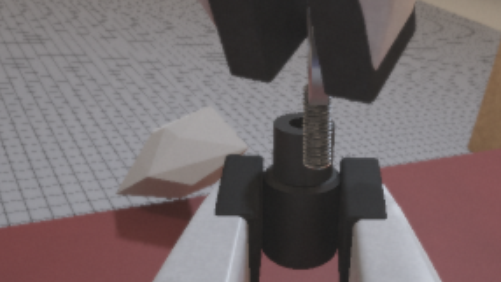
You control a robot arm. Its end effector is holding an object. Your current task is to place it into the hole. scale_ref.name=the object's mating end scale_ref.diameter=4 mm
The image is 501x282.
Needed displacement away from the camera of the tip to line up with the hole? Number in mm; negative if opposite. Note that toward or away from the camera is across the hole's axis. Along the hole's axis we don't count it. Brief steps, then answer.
Tip at [317, 163], hole at [304, 123]
Gap along the axis ≈ 0.2 mm
Pushed straight in, it lands at [316, 165]
Its miss has a component of 41.2 px nearer to the camera
Scale that way ≈ 2.6 px/mm
Offset = 41.2 / 2.6 = 15.8 mm
=> +15.8
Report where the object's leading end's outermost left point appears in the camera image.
[302, 163]
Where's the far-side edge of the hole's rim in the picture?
[304, 117]
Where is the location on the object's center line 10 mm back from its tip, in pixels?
[317, 94]
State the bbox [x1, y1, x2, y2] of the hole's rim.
[288, 117, 319, 129]
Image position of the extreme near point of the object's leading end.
[316, 169]
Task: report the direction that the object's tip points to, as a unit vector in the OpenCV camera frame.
[0.00, 0.96, 0.27]
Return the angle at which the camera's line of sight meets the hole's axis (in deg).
69
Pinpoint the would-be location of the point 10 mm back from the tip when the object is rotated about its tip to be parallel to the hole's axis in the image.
[320, 95]
